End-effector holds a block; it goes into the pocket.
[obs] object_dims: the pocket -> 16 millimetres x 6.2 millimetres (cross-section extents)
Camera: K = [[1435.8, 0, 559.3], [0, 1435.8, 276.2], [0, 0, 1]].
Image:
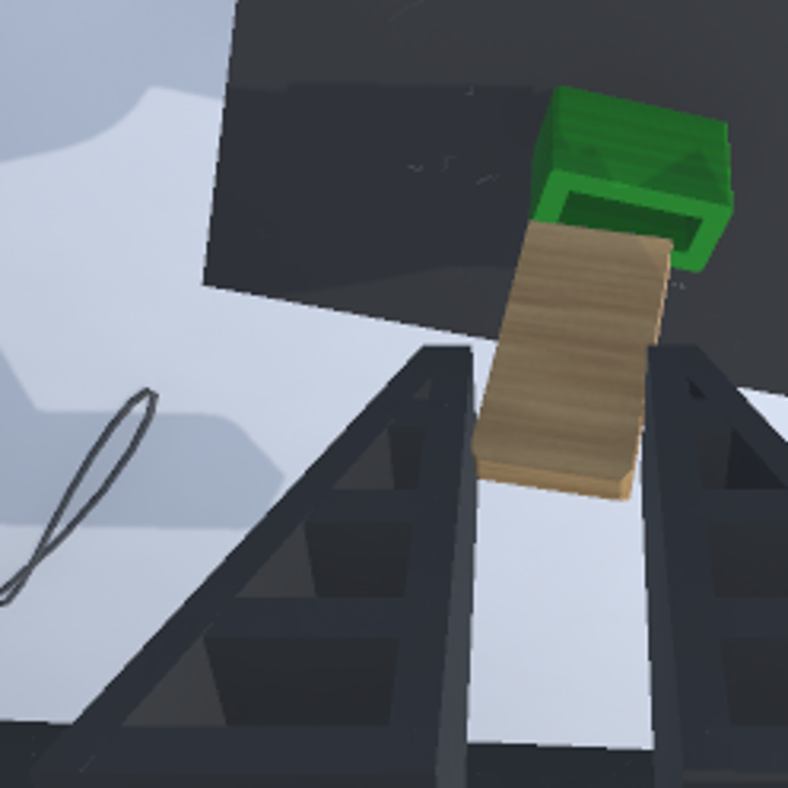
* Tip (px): x=601, y=240
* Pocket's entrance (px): x=629, y=222
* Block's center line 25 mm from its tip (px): x=558, y=436
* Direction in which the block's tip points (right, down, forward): [0.18, -0.76, 0.63]
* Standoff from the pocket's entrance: 11 mm

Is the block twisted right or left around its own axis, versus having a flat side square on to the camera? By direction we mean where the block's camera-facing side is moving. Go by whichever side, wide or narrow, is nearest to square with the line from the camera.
Left

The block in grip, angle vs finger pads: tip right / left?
Right

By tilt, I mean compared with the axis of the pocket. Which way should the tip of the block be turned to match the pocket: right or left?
Left

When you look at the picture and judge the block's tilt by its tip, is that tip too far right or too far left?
The tip is too far right.

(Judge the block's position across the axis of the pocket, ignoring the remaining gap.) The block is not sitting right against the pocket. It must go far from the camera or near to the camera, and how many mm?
Far from the camera, by 9 mm.

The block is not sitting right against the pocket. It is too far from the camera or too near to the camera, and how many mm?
Too near to the camera, by 9 mm.

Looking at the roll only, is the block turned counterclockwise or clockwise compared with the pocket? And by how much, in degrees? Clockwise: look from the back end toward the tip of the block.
Counterclockwise, 15.0 deg

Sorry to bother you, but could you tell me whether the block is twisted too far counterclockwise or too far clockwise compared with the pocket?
Counterclockwise

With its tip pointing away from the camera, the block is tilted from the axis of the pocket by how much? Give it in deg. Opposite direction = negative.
-1.4

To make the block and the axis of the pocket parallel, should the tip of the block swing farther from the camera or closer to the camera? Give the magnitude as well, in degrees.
Farther, 1.4 deg
